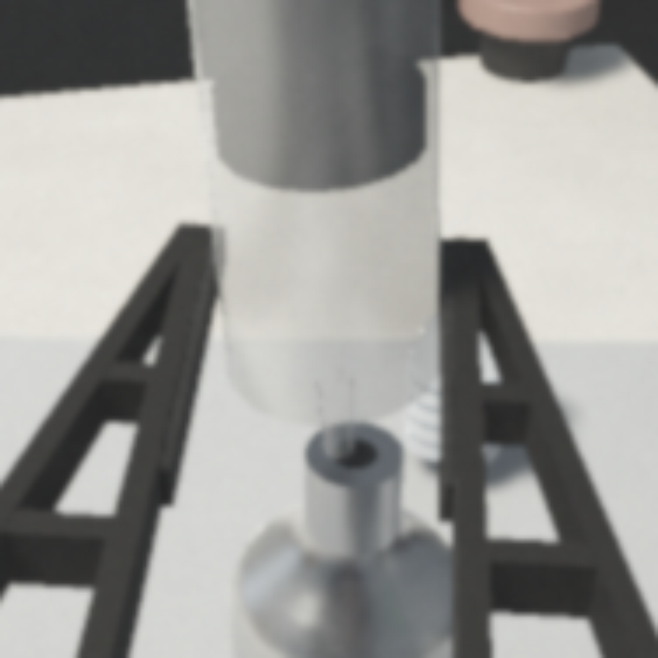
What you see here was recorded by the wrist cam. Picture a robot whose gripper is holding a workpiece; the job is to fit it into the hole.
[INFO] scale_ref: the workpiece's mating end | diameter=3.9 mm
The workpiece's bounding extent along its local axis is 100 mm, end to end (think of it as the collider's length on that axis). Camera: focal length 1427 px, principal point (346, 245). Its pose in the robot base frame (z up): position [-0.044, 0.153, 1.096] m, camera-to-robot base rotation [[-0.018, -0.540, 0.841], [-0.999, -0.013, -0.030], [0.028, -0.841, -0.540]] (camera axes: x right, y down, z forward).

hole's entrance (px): (354, 453)
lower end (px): (338, 449)
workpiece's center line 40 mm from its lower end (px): (321, 133)
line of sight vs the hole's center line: 49°
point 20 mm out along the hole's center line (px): (360, 312)
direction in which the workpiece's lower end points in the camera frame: [0.04, 0.85, 0.52]
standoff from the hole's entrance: 2.3 mm
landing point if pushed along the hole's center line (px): (338, 464)
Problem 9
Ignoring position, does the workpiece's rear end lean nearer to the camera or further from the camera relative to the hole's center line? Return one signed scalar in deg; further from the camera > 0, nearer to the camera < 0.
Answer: +1
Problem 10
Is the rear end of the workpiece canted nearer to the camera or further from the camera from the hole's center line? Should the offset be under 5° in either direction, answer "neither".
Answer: neither
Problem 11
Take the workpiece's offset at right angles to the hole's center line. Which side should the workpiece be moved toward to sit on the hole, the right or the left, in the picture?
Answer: right
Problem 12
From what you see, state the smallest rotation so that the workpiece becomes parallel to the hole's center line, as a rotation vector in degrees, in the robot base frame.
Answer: [4, -2, 0]
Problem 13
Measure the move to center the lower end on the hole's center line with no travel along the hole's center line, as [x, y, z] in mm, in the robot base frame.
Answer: [2.0, -1.9, 0.0]
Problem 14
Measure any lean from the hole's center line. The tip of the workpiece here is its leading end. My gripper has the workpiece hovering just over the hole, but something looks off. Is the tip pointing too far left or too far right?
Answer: Too far right.
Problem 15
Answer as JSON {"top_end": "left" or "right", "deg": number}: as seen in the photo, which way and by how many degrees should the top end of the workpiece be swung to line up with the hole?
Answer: {"top_end": "right", "deg": 4}
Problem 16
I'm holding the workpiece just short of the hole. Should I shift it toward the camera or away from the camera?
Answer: I should shift it away from the camera.
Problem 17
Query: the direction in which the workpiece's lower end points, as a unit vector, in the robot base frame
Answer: [-0.03, -0.07, -1.00]
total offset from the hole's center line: 2.8 mm
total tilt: 4°
